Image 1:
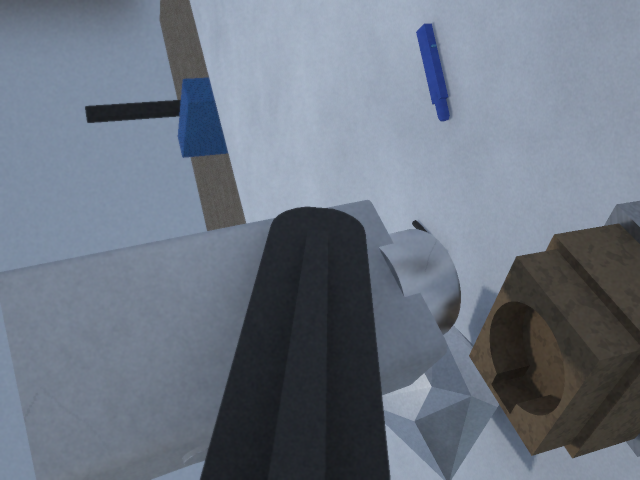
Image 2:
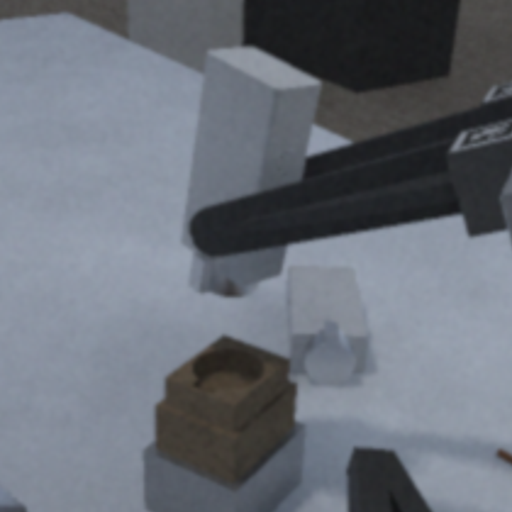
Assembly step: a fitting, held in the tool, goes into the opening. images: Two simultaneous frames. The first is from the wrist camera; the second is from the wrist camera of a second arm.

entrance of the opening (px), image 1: [524, 357]
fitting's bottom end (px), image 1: [426, 281]
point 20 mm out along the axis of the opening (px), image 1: [430, 380]
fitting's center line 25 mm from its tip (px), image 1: [297, 317]
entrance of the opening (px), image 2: [228, 368]
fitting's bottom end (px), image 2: [226, 281]
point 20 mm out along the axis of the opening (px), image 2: [230, 308]
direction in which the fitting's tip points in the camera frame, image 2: [-0.17, 0.82, 0.54]
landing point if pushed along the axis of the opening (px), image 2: [225, 336]
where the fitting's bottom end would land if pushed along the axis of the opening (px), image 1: [517, 264]
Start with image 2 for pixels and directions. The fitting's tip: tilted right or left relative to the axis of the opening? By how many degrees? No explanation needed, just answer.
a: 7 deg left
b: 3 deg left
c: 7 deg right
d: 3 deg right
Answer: a
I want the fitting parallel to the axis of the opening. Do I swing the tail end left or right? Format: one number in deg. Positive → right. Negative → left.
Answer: -7
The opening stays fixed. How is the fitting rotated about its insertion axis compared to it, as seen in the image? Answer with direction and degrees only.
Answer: clockwise 16 degrees
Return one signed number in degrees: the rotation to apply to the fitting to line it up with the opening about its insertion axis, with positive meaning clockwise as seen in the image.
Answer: -16
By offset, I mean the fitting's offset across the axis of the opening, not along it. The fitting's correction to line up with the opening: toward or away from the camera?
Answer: Toward
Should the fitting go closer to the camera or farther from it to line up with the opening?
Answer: Closer
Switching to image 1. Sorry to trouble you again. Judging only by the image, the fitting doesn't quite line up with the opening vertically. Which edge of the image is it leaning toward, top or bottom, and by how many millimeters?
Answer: Top, 16.8 mm
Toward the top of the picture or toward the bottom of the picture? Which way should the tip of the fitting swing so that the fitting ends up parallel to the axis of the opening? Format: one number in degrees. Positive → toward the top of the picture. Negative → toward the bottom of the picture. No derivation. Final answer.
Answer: -5
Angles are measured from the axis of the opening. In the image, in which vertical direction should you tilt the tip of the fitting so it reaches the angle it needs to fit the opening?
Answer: Down
